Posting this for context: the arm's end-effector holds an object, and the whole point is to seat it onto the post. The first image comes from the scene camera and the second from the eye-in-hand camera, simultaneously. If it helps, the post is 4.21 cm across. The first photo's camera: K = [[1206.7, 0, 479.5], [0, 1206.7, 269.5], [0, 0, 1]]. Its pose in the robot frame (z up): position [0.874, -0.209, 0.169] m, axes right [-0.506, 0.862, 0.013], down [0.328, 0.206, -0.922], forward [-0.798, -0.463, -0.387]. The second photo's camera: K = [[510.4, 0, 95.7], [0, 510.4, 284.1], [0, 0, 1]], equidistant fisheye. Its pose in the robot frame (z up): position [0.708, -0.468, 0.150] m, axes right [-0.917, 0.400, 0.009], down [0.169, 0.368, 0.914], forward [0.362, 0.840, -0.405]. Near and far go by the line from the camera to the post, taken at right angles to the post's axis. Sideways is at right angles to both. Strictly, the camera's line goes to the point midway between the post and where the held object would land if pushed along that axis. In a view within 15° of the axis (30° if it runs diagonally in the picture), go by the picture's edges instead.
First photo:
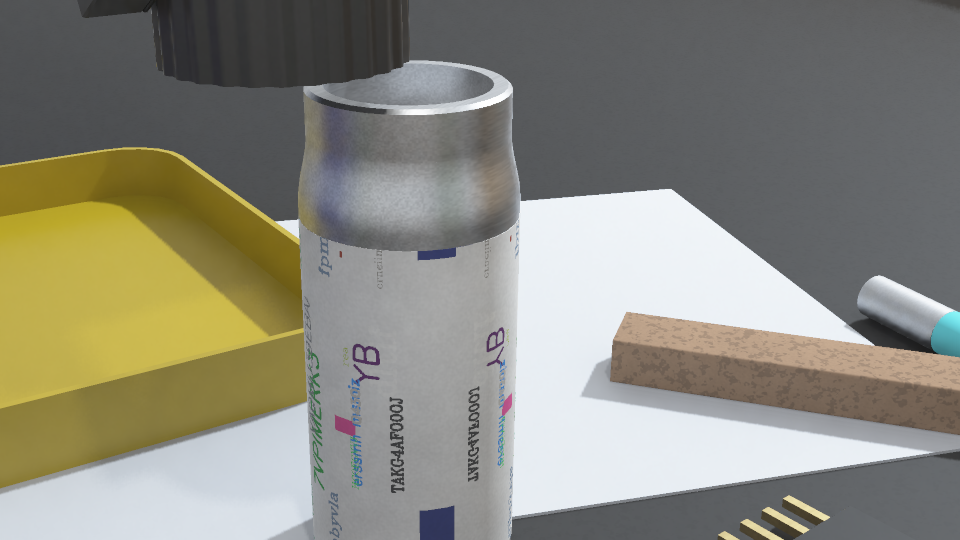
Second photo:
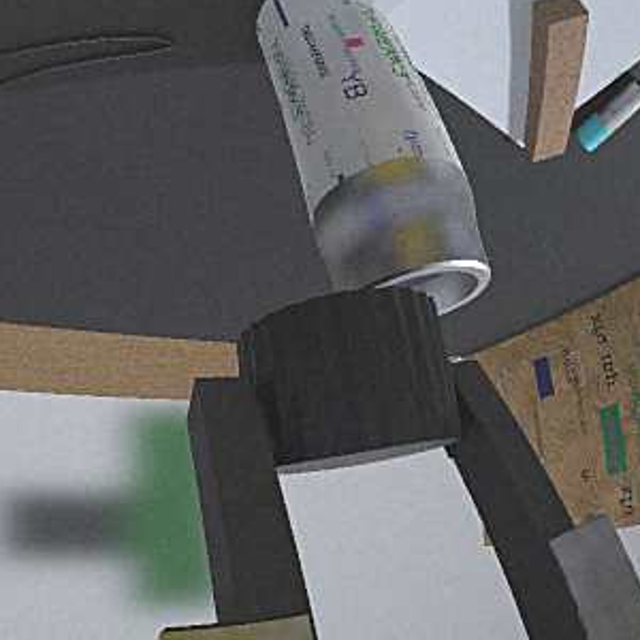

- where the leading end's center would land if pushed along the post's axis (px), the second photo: x=331, y=299

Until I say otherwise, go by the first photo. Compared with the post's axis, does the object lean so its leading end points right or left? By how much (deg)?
1° right

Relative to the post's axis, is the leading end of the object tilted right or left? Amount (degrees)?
1° right
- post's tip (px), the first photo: x=408, y=83
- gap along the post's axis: 7.6 mm
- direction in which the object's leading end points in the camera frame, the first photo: [0.00, 0.93, 0.37]
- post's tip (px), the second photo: x=416, y=300
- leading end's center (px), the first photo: x=285, y=59
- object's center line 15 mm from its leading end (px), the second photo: x=347, y=395
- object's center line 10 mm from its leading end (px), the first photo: x=281, y=5

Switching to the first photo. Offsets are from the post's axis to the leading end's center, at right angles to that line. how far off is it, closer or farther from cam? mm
closer, 11.3 mm

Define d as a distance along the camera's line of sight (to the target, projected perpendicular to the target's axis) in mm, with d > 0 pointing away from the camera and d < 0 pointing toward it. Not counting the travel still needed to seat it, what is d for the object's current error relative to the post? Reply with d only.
-11.3
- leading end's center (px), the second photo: x=337, y=330

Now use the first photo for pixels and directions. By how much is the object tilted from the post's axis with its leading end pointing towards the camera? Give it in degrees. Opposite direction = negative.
+1
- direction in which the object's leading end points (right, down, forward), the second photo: [-0.01, -0.90, 0.43]
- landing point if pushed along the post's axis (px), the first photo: x=287, y=99

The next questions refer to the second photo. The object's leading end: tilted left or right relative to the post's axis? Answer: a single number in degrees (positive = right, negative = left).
-1

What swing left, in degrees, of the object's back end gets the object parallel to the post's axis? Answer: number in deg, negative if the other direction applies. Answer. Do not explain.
+1
